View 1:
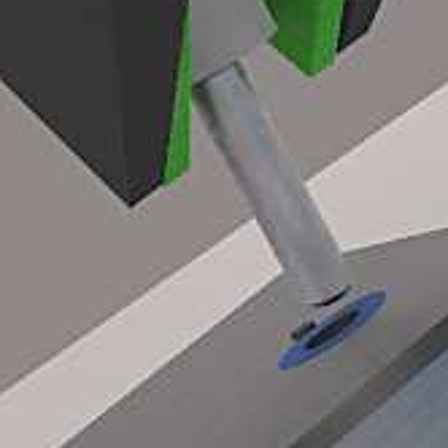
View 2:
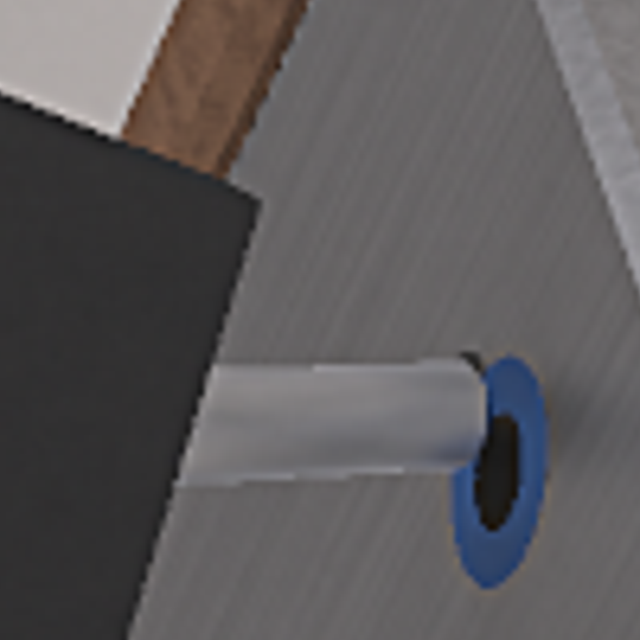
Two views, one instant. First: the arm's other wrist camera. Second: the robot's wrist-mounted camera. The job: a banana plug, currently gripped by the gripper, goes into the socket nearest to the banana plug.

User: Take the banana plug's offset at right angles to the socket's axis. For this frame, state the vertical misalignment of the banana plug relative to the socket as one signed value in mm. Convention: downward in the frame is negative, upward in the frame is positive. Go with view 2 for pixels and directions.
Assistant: +2 mm
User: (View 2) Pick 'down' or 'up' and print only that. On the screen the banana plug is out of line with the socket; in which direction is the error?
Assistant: up
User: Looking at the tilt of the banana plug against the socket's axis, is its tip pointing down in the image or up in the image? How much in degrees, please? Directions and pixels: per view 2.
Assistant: up, 4°
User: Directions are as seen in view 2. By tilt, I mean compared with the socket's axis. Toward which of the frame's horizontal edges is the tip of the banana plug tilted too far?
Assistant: Toward the top edge
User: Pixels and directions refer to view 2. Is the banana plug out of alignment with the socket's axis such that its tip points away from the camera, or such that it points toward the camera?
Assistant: away
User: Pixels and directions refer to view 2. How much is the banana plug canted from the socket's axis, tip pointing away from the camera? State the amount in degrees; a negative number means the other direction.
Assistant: 10
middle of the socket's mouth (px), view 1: (332, 330)
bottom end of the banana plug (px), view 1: (331, 296)
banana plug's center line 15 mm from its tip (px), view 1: (227, 104)
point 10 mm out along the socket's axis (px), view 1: (244, 209)
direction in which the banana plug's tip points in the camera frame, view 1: [0.48, 0.86, 0.18]
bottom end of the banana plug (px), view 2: (471, 414)
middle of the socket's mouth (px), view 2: (499, 471)
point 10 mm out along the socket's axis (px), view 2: (247, 462)
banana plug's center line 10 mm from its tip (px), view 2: (236, 424)
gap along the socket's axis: 2 mm
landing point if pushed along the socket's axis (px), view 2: (509, 416)
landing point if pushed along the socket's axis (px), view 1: (344, 315)
